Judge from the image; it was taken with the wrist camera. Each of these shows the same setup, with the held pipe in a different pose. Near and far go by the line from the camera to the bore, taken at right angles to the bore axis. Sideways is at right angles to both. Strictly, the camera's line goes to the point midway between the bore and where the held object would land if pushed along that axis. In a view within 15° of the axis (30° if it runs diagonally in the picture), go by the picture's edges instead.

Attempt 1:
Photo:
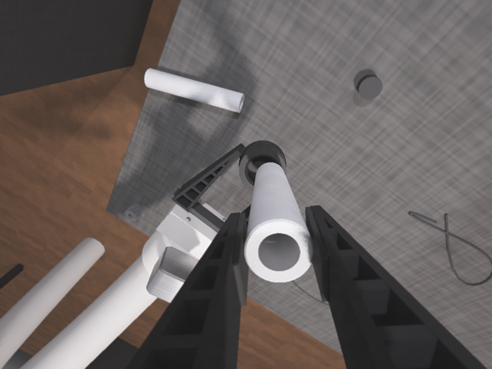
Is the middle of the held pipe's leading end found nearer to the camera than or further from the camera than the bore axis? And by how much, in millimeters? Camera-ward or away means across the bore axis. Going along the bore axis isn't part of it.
further, 3 mm
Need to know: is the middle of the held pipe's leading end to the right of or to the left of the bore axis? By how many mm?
right, 6 mm
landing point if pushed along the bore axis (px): [270, 175]
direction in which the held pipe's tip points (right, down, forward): [0.07, -0.23, 0.97]
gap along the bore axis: 4 mm

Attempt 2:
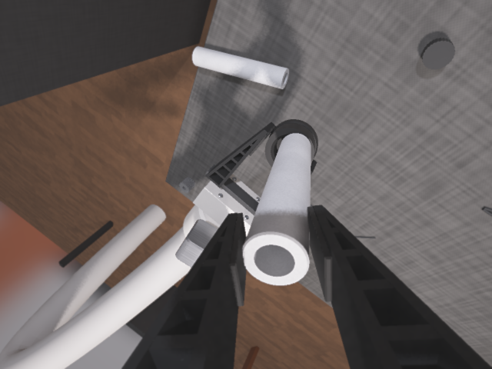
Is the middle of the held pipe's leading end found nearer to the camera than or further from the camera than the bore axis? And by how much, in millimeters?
nearer, 6 mm
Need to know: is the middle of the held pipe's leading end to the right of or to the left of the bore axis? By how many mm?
right, 3 mm
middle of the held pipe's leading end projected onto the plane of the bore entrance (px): [295, 147]
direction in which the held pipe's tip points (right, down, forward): [0.23, -0.43, 0.87]
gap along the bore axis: 2 mm

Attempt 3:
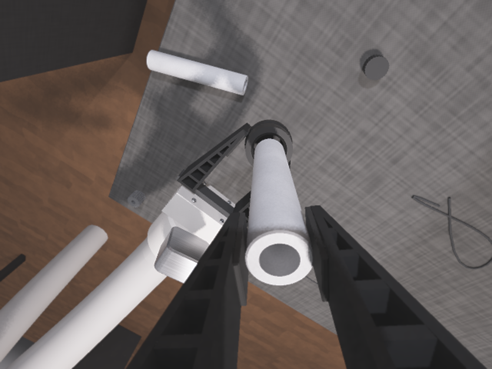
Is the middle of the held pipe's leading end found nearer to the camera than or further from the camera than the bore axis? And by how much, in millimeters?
0 mm
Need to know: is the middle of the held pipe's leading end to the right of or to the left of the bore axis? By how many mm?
0 mm
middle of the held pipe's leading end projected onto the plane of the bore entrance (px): [269, 150]
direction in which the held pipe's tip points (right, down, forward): [0.06, -0.40, 0.92]
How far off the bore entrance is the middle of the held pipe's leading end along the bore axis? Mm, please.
Can't tell exactly from this far: about 0 to 22 mm. A closer look would help.

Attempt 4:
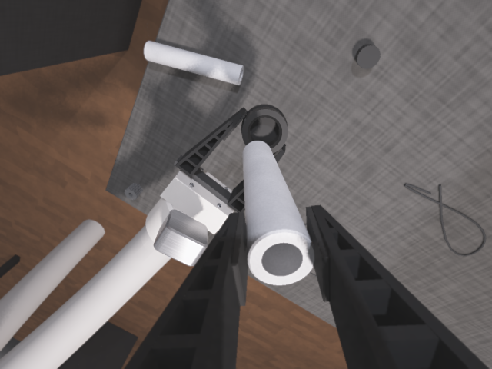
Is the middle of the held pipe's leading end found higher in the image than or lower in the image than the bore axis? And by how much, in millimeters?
lower, 13 mm
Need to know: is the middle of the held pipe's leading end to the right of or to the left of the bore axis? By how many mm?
left, 6 mm
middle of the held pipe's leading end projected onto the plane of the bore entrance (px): [257, 148]
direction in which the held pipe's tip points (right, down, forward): [-0.03, -0.39, 0.92]
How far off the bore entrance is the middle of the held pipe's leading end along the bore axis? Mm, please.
Can't tell exactly when looking along the axis: about 12 to 35 mm. A side view would help.

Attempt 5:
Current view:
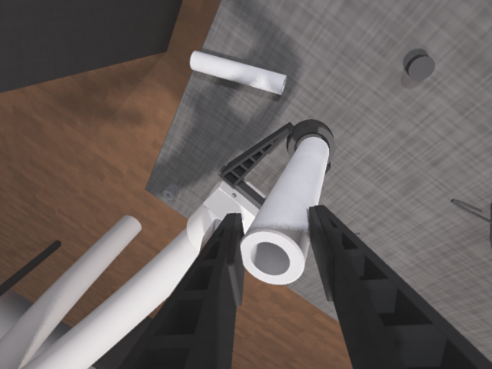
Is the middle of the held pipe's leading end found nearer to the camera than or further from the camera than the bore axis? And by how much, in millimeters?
nearer, 4 mm
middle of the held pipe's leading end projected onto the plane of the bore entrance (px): [310, 144]
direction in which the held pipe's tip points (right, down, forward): [0.34, -0.40, 0.85]
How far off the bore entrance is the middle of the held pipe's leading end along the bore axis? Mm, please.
Can't tell exactly from this far: about 13 to 36 mm. A closer look would help.

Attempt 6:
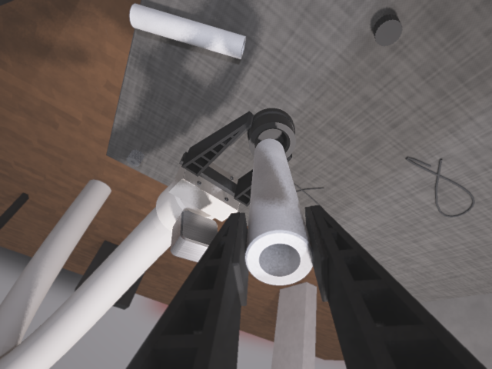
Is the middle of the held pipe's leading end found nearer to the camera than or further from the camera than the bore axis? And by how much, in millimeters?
0 mm
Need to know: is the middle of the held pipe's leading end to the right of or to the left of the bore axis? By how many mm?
left, 3 mm
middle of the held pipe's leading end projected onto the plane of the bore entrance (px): [268, 144]
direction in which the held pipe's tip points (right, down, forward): [0.06, -0.40, 0.92]
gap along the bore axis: 13 mm

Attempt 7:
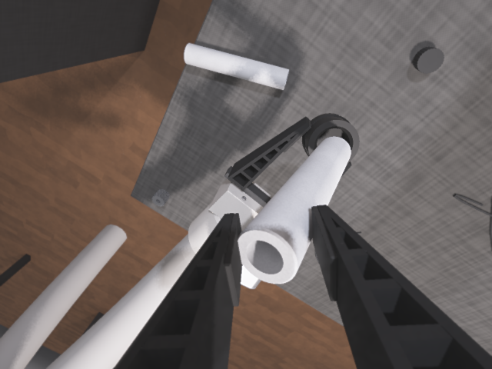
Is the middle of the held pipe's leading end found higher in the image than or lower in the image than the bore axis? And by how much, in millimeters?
lower, 2 mm
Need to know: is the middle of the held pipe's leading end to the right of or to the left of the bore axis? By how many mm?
left, 2 mm
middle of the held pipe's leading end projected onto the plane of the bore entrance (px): [329, 147]
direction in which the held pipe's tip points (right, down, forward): [0.46, -0.39, 0.79]
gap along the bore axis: 12 mm

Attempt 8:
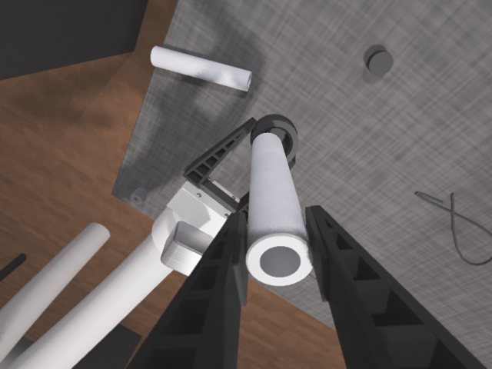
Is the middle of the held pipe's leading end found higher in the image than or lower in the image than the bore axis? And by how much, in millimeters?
0 mm
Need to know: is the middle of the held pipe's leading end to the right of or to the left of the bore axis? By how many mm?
left, 6 mm
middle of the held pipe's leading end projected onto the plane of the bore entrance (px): [266, 143]
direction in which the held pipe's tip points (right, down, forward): [0.04, -0.44, 0.90]
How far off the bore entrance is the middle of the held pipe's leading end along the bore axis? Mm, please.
Can't tell exactly when looking along the axis: about 3 to 25 mm. A side view would help.
